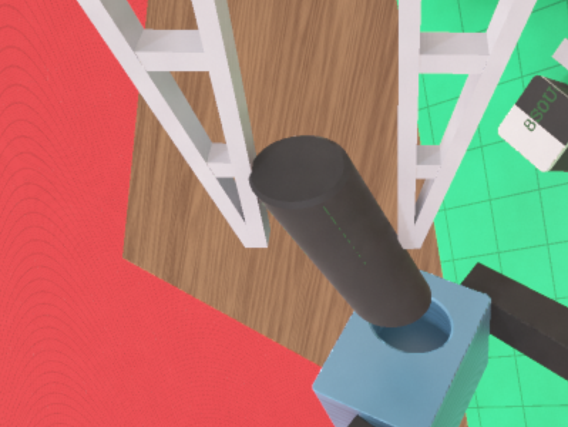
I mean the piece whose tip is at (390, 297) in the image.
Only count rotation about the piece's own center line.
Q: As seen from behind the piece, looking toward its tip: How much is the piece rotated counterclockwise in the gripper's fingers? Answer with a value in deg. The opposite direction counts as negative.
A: -28.3
